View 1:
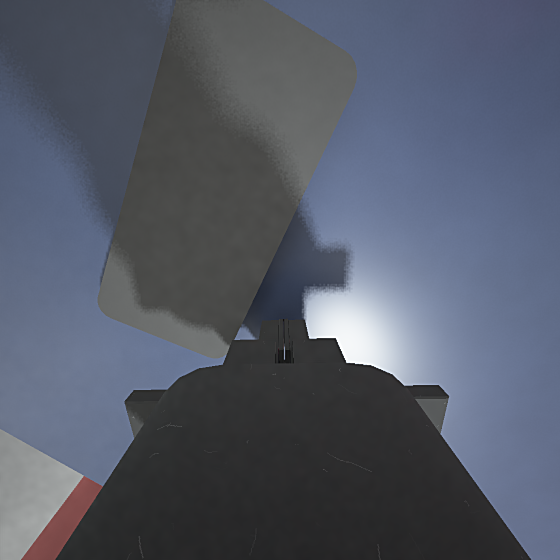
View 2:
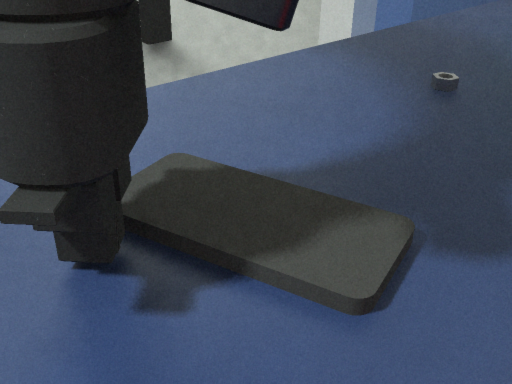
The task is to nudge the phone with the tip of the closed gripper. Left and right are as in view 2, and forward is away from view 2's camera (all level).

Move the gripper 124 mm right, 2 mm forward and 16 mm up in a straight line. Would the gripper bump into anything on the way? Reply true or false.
true
